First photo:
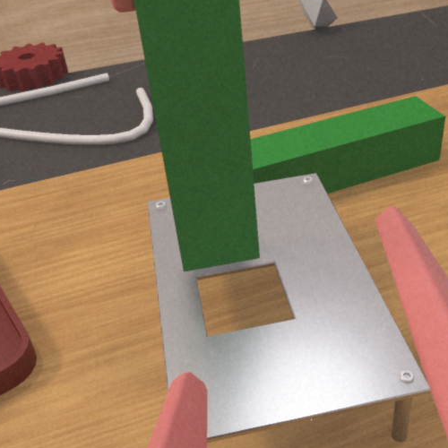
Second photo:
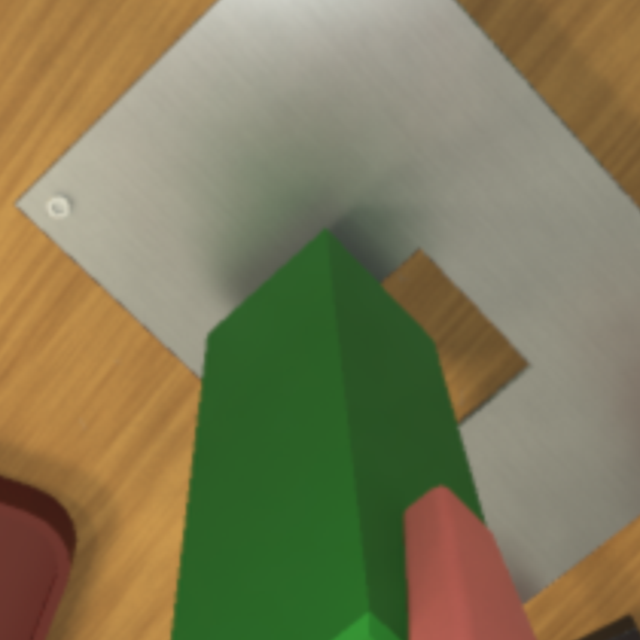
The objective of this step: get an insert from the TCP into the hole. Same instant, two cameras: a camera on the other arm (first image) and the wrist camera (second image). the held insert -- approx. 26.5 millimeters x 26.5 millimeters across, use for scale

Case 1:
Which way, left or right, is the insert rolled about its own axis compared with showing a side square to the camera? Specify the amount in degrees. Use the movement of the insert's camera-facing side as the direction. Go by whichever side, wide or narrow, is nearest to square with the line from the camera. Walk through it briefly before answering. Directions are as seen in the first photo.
Across its tip, its midline runs from [183, 249] to [249, 237]
Square to the camera, that would run from [183, 248] to [250, 239]
So it's rolled about 3° right
=> 3° right

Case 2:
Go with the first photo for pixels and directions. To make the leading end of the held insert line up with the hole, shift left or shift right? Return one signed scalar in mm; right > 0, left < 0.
7.0

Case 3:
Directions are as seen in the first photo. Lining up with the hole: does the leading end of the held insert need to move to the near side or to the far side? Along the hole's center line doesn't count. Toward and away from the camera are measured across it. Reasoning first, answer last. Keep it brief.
The first photo: tip at [216, 243], hole at [243, 296]
The second photo: tip at [320, 334], hole at [412, 363]
Let g be the gap along the axis, d the offset away from the first photo's camera, and s the offset to the right in the first photo
s ≈ -7.0 mm
In the first photo it looks 19.8 mm out along the axis: 0.71 g + 0.7 d + 0.02 s = 19.8
In the second photo it looks -8.2 mm out along the axis: 0.39 g - 0.84 d - 0.38 s = -8.2
Solving: g = 10.5 mm, d = 17.8 mm
=> Near side

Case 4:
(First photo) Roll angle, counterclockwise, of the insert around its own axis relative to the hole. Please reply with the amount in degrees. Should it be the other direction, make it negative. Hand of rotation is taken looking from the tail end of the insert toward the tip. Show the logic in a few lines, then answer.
Across its tip, its midline runs from [183, 249] to [249, 237]
Matched to the hole, that would run from [183, 249] to [249, 237]
So it's rolled about 0°
=> 0

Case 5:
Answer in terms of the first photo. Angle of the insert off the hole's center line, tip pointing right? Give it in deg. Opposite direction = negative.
0

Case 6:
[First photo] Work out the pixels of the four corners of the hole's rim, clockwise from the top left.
[196, 276], [274, 261], [294, 318], [207, 335]

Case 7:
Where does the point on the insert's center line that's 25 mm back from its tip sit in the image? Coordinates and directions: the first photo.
[209, 186]

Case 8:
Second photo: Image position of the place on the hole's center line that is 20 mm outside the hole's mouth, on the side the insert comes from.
[423, 410]

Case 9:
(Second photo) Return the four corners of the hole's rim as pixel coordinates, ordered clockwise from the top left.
[295, 361], [420, 250], [530, 365], [405, 468]

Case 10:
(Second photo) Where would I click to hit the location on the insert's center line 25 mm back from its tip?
[325, 395]

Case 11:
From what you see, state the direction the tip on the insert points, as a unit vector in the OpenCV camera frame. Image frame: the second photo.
[0.00, -0.40, 0.91]

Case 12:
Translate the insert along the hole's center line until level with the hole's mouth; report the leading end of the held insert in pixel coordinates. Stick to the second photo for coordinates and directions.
[318, 312]

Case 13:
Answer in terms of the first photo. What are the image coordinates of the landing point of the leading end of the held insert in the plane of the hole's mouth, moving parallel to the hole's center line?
[219, 265]
